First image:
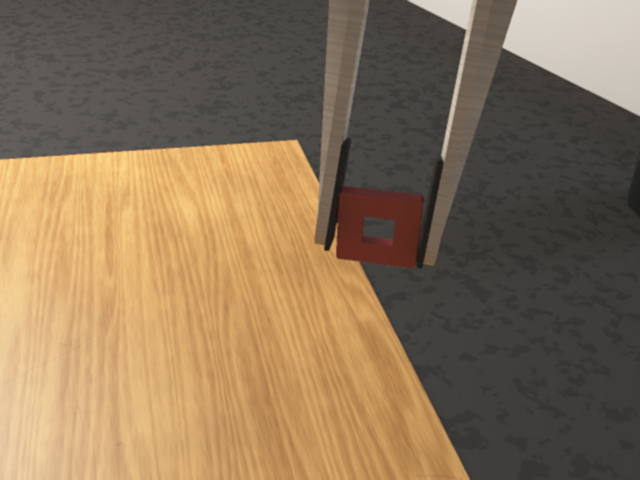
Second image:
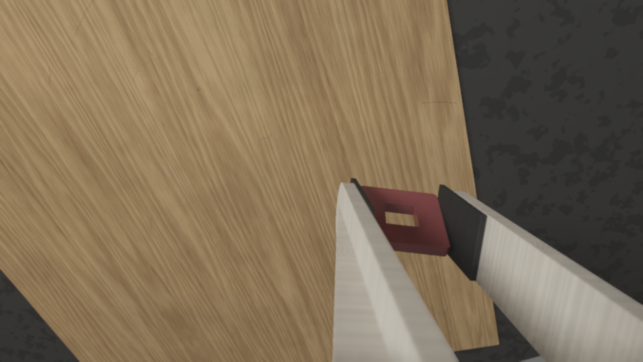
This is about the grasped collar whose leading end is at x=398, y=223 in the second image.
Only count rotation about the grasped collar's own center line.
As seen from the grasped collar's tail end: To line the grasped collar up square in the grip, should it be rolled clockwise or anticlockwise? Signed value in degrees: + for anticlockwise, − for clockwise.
4.5

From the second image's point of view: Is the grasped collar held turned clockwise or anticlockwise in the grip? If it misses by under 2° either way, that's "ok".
clockwise

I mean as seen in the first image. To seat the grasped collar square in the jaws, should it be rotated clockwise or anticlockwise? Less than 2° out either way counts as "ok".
clockwise

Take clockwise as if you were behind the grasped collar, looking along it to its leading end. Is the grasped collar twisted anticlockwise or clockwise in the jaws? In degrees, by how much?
clockwise, 4.5°
